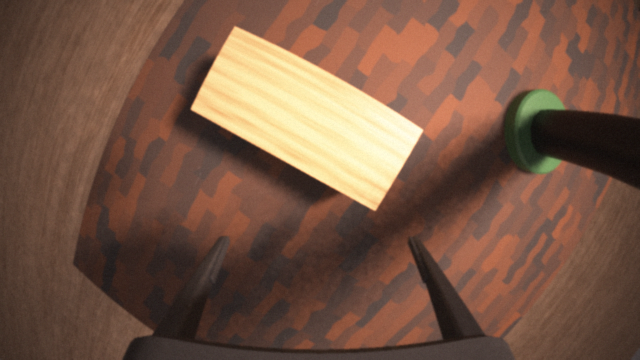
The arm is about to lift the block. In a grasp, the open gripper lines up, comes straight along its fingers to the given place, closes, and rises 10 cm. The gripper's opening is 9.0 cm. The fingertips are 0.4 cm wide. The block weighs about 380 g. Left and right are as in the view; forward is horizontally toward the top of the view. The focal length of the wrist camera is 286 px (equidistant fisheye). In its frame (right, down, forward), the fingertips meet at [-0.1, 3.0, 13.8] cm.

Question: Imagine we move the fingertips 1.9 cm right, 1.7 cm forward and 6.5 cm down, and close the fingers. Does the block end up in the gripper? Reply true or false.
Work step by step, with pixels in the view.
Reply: Open fingertips: [280, 180] and [407, 180]
Their height above the table: 5.9 cm
Way in: clear.
The fingers overlap it by 1.8 cm from their tips.
They meet a corner or a slope.
That's too steep for friction to hold.
Answer: false
